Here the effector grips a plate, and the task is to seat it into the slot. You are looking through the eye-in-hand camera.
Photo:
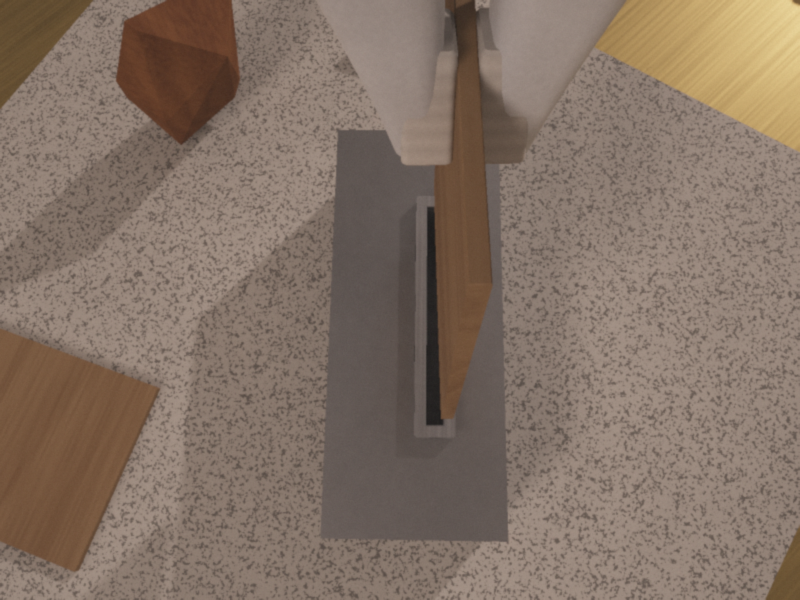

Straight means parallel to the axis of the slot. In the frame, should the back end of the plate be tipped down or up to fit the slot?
down

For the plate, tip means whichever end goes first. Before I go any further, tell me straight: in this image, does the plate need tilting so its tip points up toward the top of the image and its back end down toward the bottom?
Yes

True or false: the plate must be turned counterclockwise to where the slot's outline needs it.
False

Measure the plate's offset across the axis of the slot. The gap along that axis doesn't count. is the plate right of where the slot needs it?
yes

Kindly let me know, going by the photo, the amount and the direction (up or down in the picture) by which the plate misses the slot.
Down, 1.5 mm

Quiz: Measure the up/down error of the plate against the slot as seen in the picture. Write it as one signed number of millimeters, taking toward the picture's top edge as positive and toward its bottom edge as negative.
-1.5 mm

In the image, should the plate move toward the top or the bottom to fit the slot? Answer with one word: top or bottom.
top
